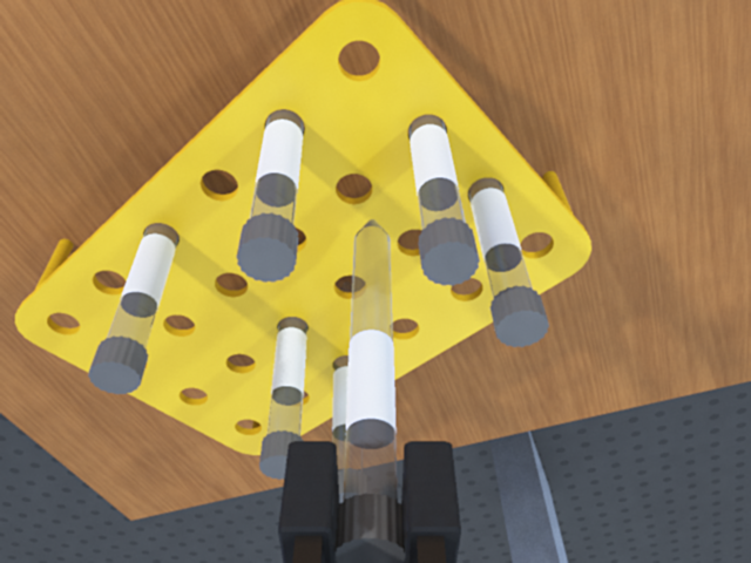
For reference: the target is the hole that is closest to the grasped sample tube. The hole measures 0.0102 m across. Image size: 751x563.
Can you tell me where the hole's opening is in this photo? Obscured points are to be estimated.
[354, 189]

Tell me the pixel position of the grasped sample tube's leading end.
[372, 222]

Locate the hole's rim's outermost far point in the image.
[354, 204]

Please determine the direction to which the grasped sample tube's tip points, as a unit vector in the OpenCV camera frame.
[0.00, -0.64, 0.77]

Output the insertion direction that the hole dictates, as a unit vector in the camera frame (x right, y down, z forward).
[-0.03, -0.67, 0.74]

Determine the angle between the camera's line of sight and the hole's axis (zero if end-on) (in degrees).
34 deg

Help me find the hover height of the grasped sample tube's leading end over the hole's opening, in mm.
9 mm

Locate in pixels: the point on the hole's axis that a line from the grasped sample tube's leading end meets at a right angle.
[354, 209]

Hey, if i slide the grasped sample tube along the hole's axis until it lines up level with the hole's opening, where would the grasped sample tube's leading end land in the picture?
[371, 202]

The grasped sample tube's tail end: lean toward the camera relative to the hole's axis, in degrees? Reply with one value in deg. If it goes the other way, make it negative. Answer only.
3

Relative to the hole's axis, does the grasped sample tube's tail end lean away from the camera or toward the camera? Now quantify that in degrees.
toward, 3 deg

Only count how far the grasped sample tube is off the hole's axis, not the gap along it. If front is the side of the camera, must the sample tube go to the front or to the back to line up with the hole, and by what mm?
To the front, 5 mm.

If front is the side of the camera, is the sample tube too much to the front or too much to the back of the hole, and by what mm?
Too much to the back, 5 mm.

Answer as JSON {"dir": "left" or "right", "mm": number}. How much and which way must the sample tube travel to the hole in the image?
{"dir": "left", "mm": 5}

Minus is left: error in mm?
5 mm

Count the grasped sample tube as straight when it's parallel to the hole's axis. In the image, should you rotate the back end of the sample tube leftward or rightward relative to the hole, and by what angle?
Rightward, 2°
